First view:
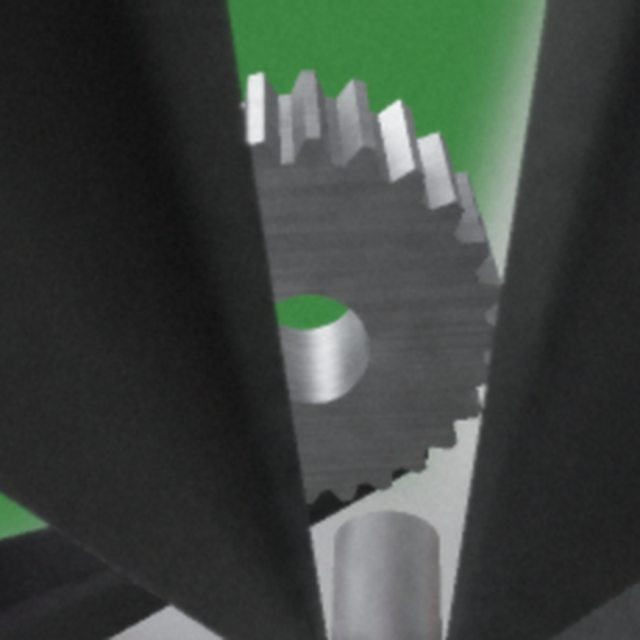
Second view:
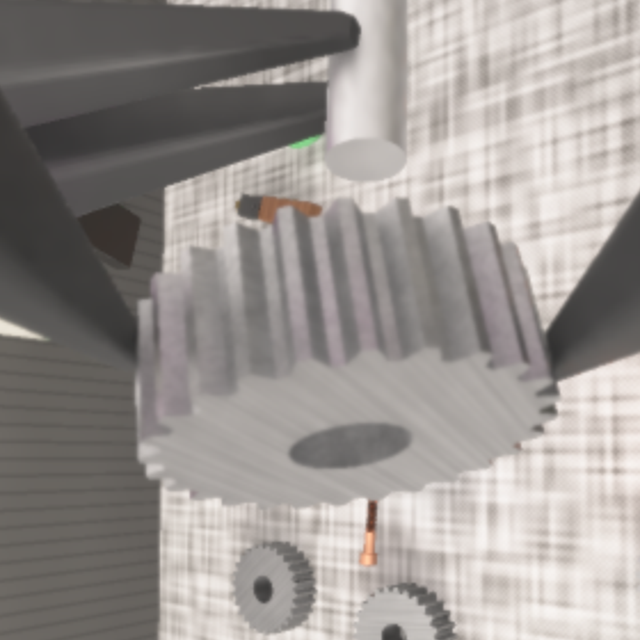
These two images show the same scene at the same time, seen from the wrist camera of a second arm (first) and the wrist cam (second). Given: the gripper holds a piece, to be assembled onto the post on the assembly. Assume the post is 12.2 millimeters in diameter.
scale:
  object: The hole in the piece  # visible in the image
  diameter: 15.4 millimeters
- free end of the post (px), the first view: [386, 542]
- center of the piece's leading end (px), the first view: [309, 351]
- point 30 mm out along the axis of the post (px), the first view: [386, 344]
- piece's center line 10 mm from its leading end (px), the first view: [307, 308]
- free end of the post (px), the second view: [365, 161]
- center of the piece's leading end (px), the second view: [332, 323]
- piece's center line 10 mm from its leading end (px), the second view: [342, 392]
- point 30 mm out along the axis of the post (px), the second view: [361, 352]
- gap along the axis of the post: 28.9 mm
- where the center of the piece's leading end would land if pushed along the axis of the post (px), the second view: [338, 125]
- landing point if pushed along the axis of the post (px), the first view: [301, 543]
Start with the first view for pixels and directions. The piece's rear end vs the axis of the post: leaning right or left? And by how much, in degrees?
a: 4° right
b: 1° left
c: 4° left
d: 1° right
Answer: c
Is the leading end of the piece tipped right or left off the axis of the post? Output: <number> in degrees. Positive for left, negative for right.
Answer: -4
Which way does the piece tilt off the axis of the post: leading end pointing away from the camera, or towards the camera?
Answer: towards
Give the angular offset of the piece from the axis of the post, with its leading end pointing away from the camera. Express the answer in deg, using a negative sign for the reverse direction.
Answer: -13
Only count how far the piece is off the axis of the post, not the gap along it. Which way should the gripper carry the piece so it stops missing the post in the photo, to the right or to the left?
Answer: It should carry it to the right.
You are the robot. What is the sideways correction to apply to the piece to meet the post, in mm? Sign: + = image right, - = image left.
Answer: +9.8 mm
